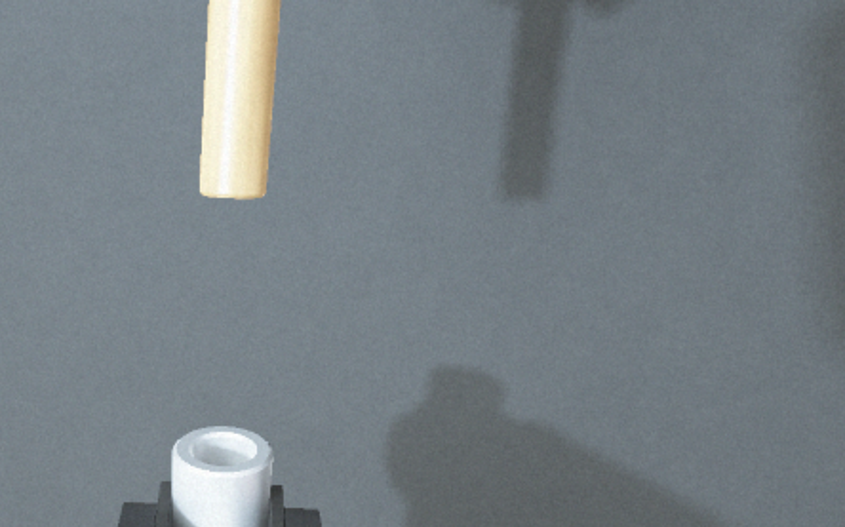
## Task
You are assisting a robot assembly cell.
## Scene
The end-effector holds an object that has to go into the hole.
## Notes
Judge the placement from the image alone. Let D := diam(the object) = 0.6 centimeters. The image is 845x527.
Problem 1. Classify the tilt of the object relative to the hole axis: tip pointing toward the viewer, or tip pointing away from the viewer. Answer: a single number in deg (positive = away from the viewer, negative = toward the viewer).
-12

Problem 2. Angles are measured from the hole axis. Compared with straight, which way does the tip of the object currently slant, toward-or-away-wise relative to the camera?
Toward the camera

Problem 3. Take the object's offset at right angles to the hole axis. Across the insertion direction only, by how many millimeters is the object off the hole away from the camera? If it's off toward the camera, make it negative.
-3.7 mm

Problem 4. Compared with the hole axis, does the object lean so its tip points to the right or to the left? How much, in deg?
Left, 1°

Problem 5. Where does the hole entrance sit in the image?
(222, 448)

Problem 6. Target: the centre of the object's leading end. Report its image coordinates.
(232, 195)

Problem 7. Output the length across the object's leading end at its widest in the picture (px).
66 px

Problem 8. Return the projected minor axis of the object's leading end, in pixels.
5 px

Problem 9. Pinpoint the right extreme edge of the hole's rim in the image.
(253, 449)

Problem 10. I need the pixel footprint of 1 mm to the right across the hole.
9.1

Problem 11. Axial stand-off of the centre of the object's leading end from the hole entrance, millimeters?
28.1 mm

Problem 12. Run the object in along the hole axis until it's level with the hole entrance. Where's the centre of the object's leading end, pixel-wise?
(221, 465)
